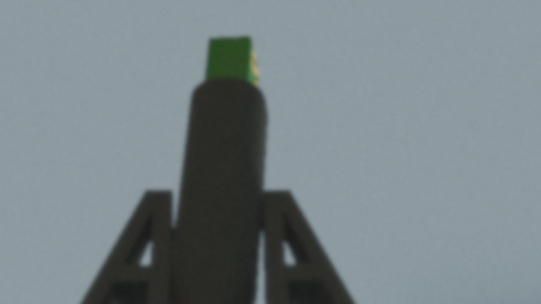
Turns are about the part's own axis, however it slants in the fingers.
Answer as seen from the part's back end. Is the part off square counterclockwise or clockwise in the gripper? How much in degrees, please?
Counterclockwise, 9°
